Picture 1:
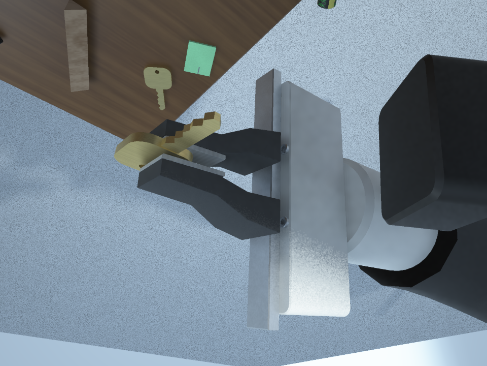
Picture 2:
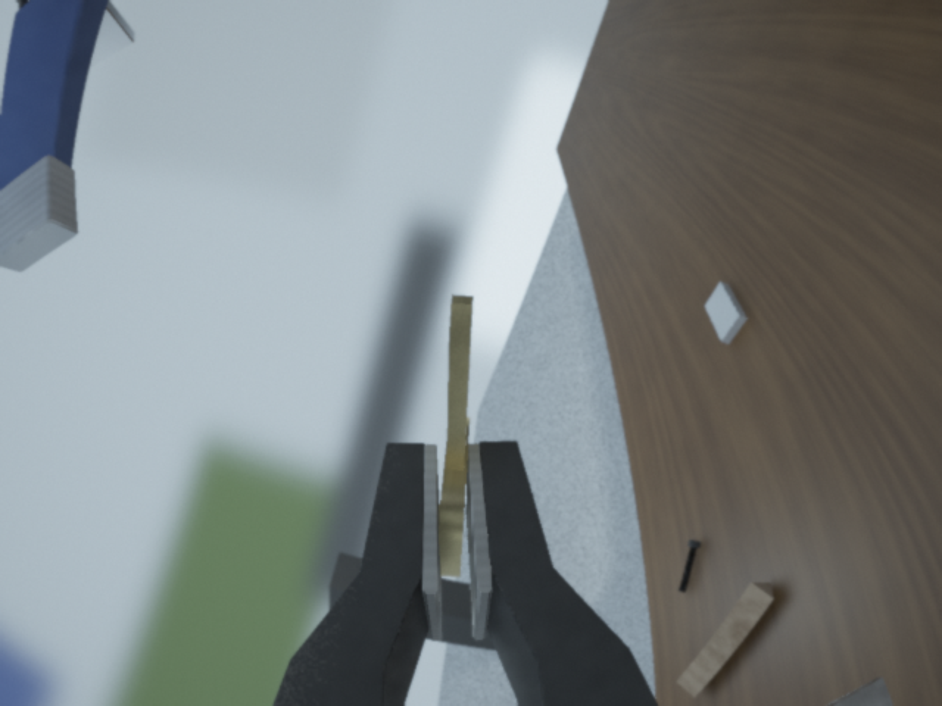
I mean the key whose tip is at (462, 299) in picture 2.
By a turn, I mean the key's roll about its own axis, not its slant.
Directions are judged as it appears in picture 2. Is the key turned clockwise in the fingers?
Yes
